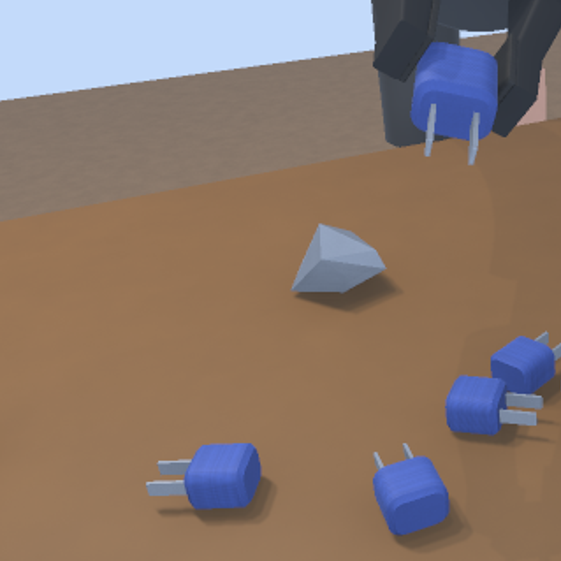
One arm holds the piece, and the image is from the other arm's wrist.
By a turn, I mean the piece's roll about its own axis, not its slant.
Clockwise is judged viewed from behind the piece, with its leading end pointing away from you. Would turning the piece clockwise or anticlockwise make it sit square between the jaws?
Anticlockwise
